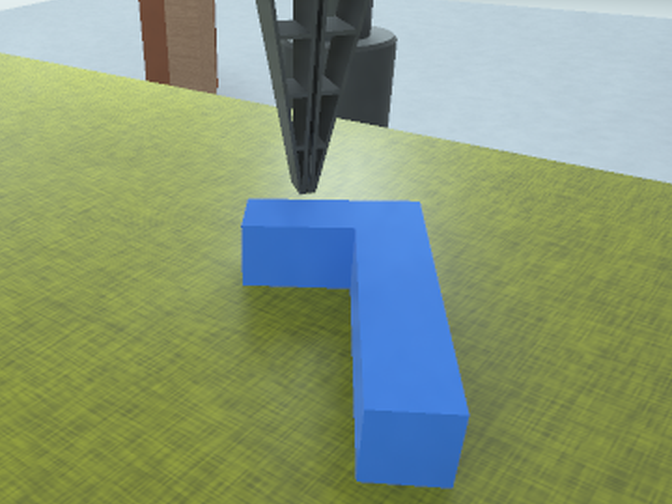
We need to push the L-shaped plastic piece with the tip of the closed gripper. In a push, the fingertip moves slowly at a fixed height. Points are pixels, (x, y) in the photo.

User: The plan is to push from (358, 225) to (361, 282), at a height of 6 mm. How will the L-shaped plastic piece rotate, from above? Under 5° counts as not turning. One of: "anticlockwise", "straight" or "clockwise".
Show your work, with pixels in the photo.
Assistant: In the photo, it goes mostly down.
The center of mass is at (366, 295). Projected to the push's height, it's at (365, 312).
The push's line passes through the center of mass.
Pushing down, through the center of mass, slides it with almost no turn.
Answer: straight
